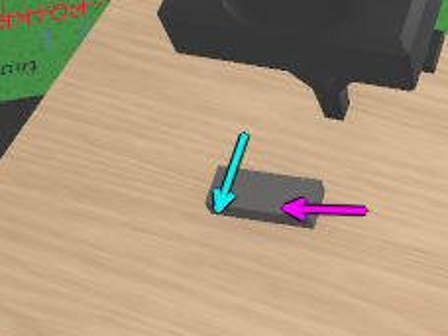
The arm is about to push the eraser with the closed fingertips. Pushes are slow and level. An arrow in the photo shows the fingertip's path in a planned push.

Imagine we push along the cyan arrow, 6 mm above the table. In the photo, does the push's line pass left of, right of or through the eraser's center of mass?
Left of it

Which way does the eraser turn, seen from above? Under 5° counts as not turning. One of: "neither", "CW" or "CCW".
CCW
